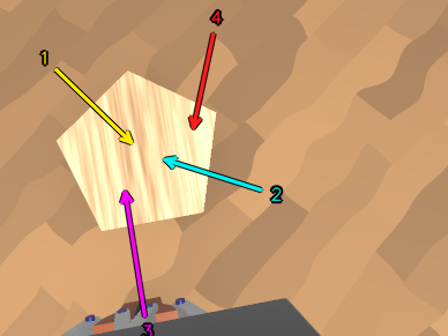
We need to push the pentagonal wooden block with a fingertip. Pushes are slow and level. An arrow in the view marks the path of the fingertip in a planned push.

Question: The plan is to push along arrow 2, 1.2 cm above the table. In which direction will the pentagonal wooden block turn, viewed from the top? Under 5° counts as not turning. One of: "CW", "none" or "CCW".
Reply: none
